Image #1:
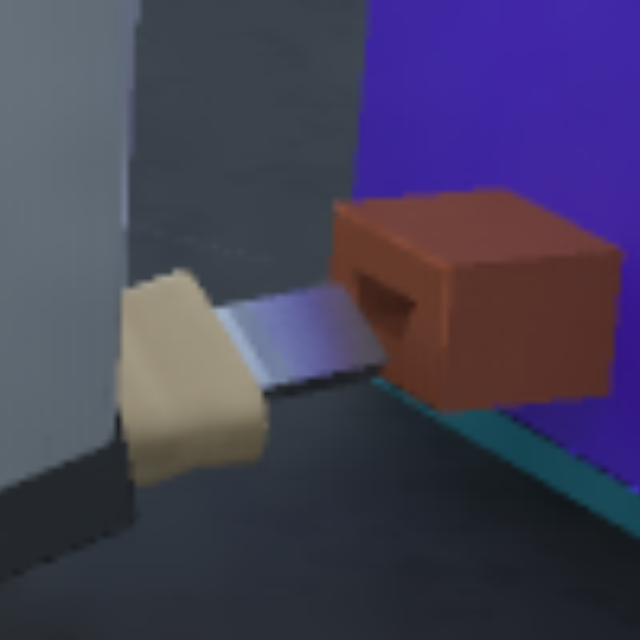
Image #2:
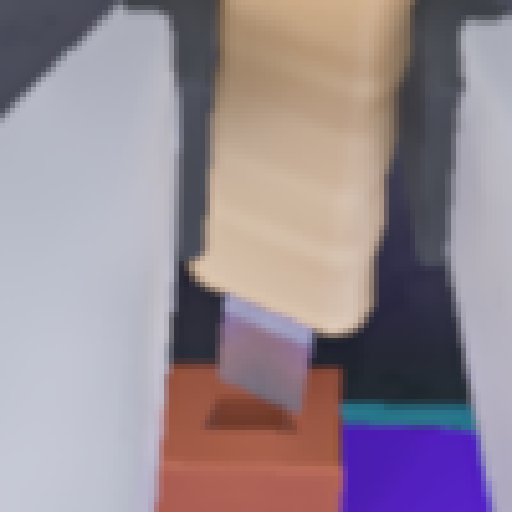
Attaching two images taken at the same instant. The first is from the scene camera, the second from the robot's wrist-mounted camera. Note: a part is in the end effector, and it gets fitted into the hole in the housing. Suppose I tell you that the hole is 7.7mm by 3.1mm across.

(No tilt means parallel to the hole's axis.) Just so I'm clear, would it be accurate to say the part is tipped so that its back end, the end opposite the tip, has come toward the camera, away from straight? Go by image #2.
No

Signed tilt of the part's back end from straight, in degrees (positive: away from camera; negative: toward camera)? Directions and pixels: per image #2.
+6°

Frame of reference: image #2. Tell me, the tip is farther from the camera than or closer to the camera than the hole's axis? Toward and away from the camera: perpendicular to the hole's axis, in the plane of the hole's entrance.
Farther

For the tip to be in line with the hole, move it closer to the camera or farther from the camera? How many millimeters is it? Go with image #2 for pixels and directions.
Closer, 2.4 mm

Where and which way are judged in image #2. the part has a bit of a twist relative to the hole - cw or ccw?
cw

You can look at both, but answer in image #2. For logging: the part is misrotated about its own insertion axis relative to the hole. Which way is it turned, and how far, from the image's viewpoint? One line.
clockwise 27 degrees
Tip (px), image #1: (362, 337)
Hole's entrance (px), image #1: (383, 307)
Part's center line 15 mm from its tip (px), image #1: (157, 378)
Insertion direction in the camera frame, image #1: [0.84, -0.07, 0.54]
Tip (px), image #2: (266, 385)
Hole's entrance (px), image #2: (250, 414)
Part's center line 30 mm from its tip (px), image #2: (307, 73)
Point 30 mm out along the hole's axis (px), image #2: (273, 130)
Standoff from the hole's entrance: 0.6 mm
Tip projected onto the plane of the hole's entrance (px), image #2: (266, 390)
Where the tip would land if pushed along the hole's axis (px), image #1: (370, 336)

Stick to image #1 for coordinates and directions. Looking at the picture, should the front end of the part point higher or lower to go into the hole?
lower

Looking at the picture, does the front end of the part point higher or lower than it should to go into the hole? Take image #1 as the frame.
higher

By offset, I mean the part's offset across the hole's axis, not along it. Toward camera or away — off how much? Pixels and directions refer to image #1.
2.0 mm away from the camera.

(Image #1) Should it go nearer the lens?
Yes
